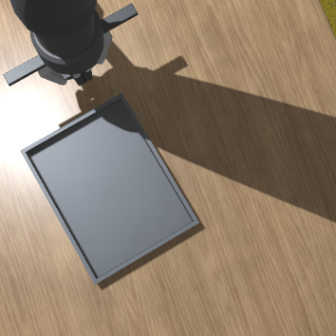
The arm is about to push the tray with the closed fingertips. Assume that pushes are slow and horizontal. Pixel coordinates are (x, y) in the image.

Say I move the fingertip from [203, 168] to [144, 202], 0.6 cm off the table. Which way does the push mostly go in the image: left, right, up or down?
left

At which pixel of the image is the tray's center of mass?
[109, 187]

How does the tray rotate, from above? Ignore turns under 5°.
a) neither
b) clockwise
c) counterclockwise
b
